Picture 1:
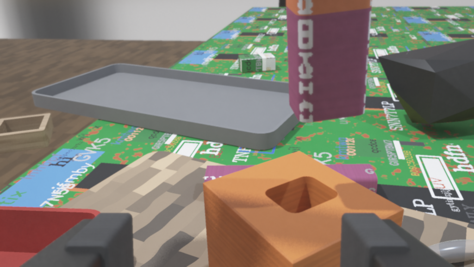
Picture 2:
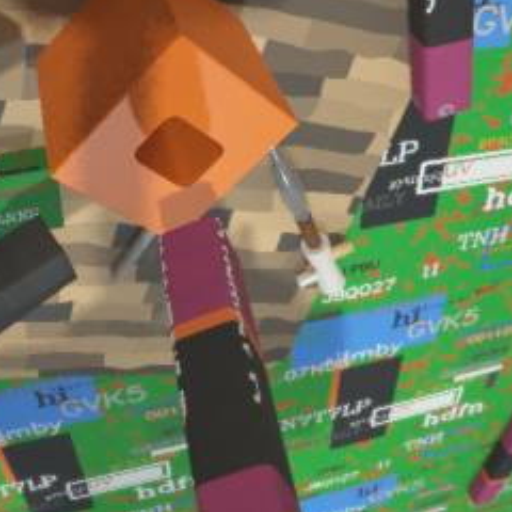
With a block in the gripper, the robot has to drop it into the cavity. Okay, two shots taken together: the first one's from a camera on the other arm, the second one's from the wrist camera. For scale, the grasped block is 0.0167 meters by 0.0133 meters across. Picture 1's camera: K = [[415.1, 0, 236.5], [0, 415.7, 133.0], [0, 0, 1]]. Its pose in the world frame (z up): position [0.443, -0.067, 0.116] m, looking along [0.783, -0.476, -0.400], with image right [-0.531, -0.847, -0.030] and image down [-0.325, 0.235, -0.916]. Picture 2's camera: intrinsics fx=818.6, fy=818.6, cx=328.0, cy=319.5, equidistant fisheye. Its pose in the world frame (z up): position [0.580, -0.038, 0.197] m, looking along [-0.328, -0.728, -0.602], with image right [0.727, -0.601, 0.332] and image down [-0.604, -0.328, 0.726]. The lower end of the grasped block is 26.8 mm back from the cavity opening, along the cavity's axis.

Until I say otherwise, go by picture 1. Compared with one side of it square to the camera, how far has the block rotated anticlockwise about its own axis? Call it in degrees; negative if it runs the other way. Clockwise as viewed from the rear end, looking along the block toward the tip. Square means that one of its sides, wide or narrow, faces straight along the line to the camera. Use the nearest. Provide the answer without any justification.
18

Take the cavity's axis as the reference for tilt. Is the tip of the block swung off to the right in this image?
Yes.

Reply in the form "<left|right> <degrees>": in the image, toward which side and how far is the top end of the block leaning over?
left 2

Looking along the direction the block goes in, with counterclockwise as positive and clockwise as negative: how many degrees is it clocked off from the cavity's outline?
-25°

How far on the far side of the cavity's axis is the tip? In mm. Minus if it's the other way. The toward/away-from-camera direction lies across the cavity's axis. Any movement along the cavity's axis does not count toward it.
-1.8

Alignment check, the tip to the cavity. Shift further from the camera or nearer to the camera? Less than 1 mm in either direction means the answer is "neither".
further

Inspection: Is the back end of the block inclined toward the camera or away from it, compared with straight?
The back end is inclined 6° toward the camera.

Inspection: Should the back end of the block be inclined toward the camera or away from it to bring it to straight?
The back end should be inclined 6° away from the camera.

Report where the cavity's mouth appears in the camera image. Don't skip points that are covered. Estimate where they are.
(301, 193)

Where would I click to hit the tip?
(325, 107)

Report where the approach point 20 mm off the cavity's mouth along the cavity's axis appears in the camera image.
(303, 128)

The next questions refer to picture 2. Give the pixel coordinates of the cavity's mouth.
(179, 153)

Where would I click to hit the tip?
(200, 252)

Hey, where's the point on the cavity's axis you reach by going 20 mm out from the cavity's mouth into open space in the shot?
(199, 209)

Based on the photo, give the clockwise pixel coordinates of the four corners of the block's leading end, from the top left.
(153, 236), (215, 212), (243, 267), (185, 289)

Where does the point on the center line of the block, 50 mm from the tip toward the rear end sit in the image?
(239, 455)

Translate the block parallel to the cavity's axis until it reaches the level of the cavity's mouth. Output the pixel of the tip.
(173, 173)

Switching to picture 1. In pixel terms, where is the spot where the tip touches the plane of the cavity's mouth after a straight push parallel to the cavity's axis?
(320, 198)

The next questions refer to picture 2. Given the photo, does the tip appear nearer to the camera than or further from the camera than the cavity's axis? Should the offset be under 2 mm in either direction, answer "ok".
further

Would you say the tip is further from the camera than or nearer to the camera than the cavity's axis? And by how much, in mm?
further, 5.0 mm
